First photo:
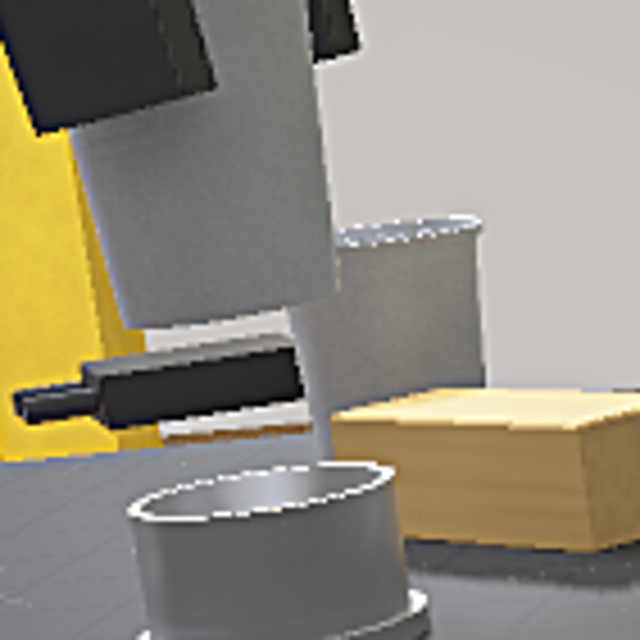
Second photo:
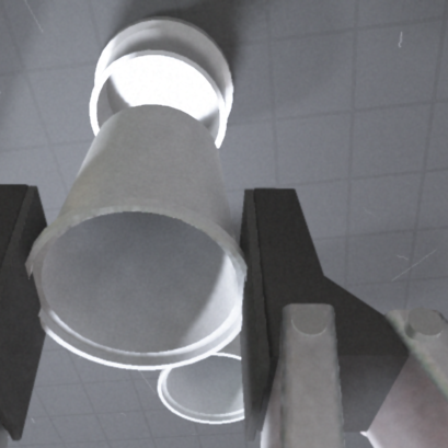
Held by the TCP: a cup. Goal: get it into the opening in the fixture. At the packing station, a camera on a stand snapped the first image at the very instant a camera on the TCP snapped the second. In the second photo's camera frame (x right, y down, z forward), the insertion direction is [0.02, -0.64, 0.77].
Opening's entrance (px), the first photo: [261, 490]
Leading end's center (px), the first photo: [232, 306]
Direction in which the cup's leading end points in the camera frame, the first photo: [0.15, 0.96, 0.22]
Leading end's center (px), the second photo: [155, 164]
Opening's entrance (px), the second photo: [158, 119]
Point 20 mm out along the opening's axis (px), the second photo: [150, 155]
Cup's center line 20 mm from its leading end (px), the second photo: [149, 216]
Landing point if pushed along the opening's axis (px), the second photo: [165, 116]
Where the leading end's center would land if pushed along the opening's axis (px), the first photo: [261, 492]
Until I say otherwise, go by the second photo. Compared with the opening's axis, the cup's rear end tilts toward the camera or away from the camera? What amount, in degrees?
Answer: 1 degree away
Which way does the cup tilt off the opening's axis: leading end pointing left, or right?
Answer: Left
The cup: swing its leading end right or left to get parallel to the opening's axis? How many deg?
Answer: 2 degrees right
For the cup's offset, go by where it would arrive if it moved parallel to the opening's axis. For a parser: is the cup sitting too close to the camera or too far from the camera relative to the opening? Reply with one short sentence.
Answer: It is too close to the camera.
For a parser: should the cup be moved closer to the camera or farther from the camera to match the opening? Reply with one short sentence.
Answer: It should be moved farther from the camera.
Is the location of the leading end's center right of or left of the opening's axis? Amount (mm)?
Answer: 1.6 mm right
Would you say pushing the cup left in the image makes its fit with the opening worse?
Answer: No
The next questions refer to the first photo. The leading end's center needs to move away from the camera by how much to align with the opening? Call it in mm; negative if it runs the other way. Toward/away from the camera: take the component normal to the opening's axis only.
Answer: 2.0
